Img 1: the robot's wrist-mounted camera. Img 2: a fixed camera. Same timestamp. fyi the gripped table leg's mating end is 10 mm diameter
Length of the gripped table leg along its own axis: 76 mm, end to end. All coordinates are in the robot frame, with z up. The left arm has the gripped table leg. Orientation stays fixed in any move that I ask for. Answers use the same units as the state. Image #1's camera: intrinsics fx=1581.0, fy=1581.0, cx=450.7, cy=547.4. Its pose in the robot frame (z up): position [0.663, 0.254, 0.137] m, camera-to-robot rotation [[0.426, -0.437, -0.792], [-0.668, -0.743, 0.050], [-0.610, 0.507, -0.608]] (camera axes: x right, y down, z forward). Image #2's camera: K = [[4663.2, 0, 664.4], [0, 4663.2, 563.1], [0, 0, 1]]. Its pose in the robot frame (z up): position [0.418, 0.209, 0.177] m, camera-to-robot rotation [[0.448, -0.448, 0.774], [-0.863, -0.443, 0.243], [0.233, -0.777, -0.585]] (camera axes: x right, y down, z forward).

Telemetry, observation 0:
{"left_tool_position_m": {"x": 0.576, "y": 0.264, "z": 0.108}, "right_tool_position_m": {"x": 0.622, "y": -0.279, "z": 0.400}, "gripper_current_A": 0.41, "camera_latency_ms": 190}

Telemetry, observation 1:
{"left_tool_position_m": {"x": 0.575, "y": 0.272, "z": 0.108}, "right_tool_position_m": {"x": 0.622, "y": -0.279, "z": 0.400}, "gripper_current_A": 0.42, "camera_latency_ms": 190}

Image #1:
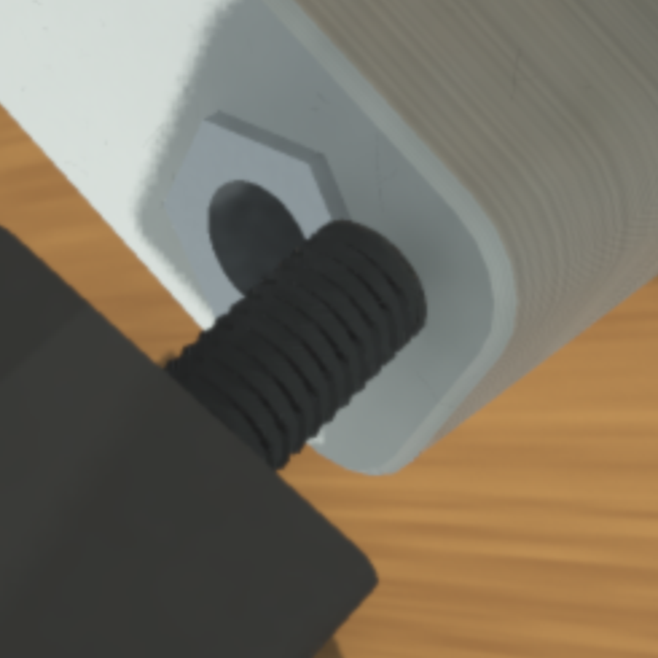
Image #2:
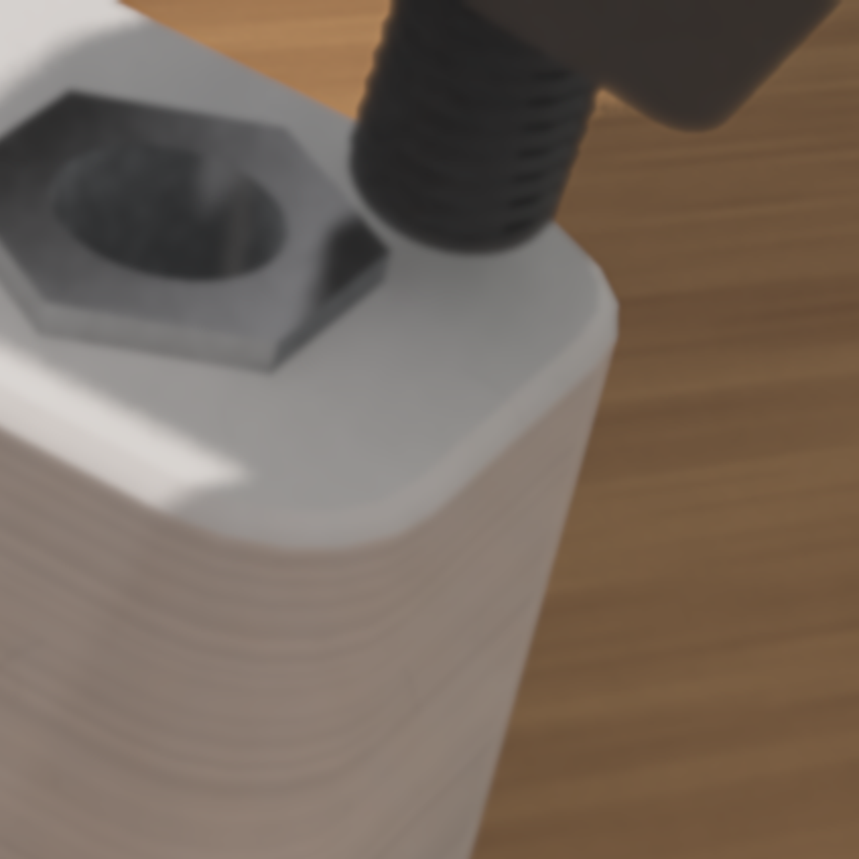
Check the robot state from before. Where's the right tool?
{"x": 0.622, "y": -0.279, "z": 0.400}

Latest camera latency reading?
190 ms

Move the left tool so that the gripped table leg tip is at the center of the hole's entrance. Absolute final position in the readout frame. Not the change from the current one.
{"x": 0.566, "y": 0.281, "z": 0.106}
